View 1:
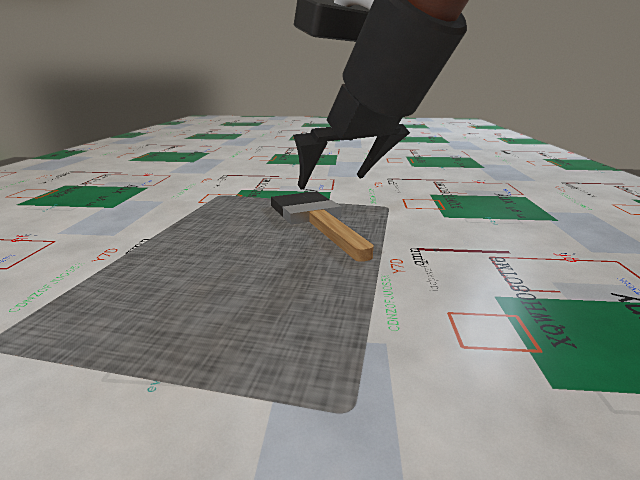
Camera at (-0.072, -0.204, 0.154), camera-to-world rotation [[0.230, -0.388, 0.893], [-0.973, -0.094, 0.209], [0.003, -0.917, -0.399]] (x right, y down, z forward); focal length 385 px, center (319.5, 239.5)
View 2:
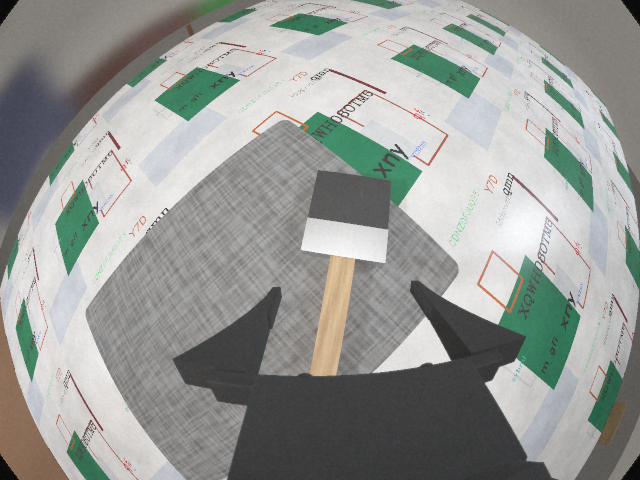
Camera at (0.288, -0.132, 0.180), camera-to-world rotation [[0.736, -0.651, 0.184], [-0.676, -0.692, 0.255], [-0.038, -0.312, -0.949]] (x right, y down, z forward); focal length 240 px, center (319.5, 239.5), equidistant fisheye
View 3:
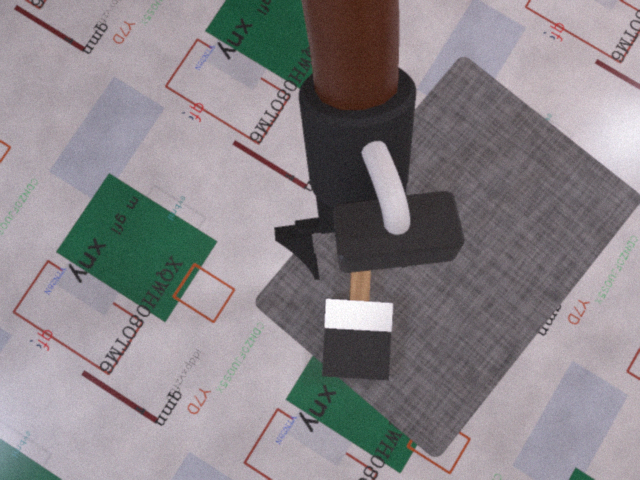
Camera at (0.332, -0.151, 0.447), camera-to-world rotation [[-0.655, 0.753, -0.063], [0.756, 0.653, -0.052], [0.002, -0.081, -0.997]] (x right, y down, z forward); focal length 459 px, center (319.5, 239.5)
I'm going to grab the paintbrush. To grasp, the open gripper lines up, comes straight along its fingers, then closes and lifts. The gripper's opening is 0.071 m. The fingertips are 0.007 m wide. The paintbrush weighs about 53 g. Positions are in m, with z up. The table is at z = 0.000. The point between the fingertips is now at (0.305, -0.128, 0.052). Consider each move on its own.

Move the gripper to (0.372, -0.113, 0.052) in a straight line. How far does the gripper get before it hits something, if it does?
All the way

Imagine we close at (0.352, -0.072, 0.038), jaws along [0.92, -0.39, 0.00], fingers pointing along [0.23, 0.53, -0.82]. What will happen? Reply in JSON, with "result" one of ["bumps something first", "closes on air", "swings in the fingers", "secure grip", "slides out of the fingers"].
{"result": "closes on air"}

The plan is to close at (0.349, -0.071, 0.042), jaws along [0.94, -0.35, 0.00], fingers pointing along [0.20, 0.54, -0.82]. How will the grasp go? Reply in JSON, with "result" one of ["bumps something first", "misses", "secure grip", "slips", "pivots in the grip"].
{"result": "misses"}

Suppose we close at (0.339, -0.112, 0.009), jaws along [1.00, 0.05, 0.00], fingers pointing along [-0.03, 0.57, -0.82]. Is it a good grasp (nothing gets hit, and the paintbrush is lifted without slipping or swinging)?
No

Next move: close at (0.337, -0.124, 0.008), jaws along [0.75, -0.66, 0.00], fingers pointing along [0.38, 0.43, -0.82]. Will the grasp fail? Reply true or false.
false

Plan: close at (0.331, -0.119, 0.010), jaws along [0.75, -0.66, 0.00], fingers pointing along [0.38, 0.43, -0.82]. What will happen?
It's held firmly, and lifts cleanly.
